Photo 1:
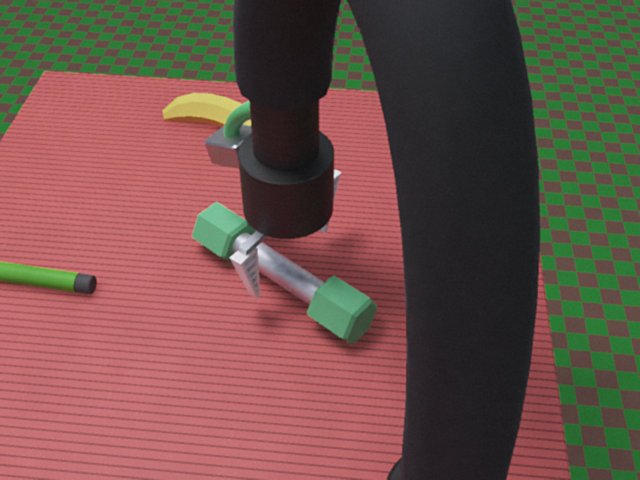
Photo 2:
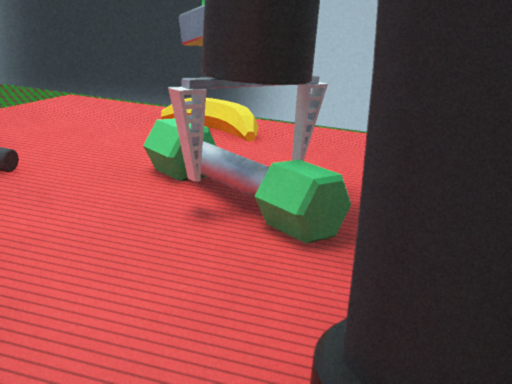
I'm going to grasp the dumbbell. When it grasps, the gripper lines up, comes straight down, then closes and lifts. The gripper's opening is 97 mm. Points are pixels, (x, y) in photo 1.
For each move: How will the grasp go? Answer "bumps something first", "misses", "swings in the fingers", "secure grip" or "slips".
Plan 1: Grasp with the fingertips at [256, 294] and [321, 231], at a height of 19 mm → secure grip
